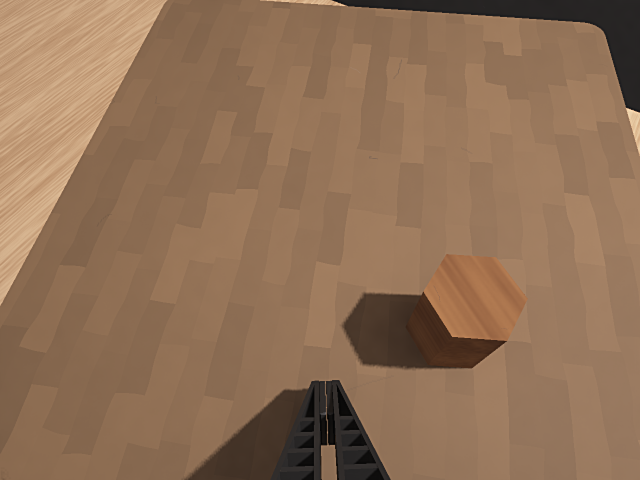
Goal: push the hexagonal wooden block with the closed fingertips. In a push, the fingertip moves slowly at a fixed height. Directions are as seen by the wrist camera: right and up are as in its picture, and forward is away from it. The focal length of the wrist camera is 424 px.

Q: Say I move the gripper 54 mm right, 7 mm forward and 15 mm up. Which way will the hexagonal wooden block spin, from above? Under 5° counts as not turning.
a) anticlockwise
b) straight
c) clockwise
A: a

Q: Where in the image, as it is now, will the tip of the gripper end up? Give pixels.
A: [465, 350]

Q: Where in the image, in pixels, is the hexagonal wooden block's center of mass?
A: [459, 314]

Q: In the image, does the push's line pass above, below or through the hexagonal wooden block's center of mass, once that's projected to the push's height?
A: Below it
